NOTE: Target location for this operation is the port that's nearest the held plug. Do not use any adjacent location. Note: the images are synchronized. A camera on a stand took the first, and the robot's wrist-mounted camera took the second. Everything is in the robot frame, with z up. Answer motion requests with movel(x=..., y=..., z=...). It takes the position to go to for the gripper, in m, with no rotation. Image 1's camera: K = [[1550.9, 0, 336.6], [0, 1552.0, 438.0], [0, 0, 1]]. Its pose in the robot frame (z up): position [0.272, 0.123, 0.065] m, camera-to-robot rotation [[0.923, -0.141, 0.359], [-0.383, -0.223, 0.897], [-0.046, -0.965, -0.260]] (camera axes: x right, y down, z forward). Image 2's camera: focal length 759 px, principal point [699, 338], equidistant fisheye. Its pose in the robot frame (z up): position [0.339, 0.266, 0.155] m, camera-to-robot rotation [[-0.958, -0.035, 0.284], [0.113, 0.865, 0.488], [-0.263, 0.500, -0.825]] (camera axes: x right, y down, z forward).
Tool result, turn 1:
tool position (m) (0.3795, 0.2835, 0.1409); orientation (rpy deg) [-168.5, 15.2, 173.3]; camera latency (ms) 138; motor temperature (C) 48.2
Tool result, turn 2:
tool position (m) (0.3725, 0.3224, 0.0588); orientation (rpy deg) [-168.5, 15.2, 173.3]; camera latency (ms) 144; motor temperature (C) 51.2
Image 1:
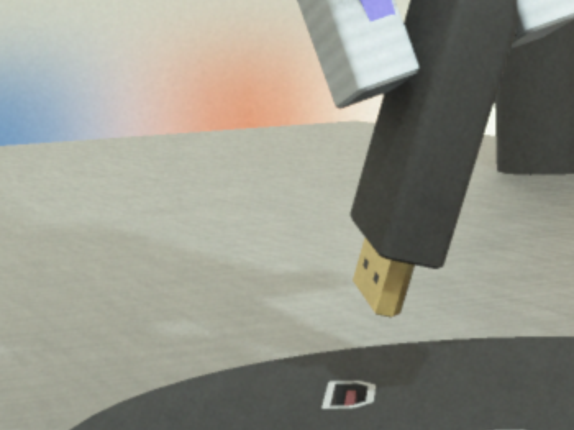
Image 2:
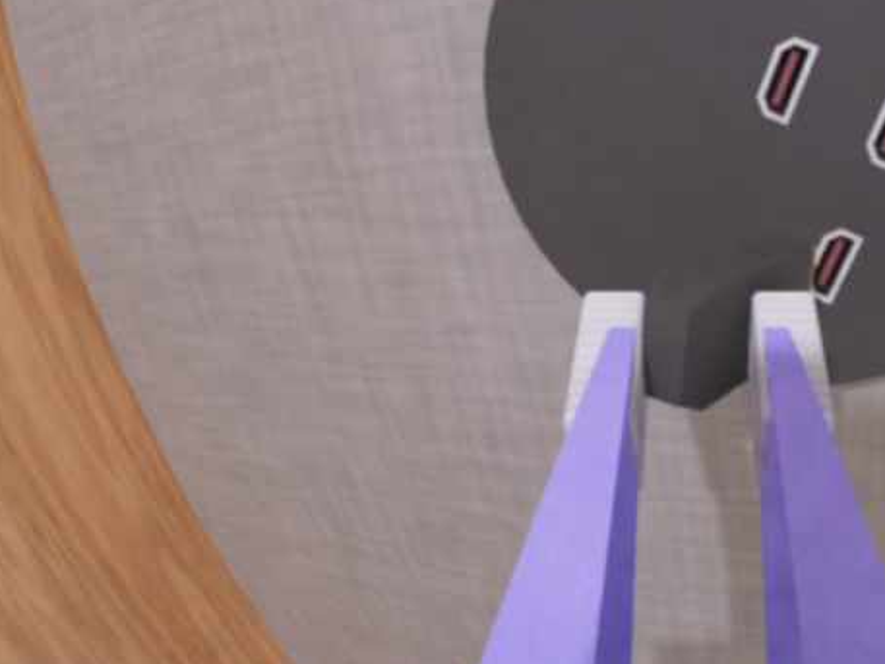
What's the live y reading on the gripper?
0.3224
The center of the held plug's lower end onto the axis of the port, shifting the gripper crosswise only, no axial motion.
movel(x=0.3688, y=0.3256, z=0.0588)
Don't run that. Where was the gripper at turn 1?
(0.3795, 0.2835, 0.1409)
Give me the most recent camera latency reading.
144 ms
